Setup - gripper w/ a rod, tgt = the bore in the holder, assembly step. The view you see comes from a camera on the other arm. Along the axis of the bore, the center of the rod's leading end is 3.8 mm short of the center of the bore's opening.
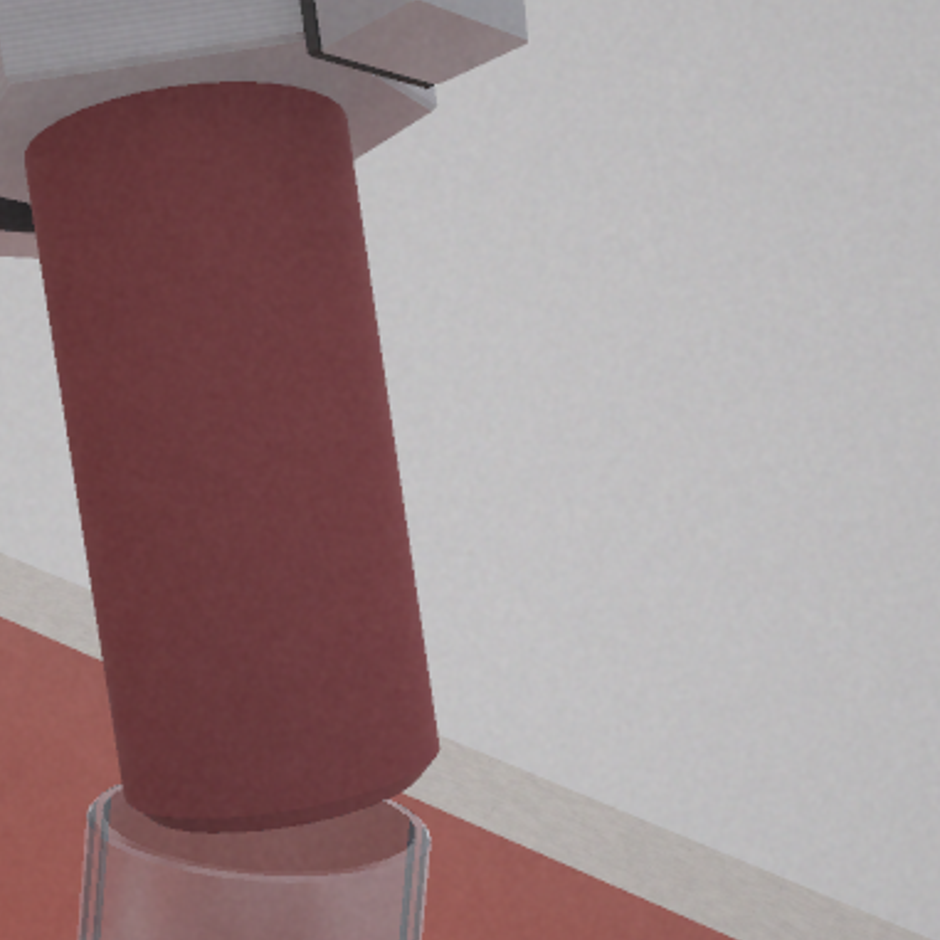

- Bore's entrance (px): (260, 814)
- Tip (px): (285, 785)
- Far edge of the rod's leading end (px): (287, 753)
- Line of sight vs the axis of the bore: 73 deg
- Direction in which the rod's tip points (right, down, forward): [0.15, 0.99, 0.03]
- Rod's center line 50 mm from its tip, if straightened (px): (328, 271)
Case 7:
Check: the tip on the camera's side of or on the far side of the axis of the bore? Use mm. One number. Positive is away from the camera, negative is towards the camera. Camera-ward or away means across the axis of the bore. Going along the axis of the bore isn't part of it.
-2.3
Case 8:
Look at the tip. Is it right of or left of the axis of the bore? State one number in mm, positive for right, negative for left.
+2.2
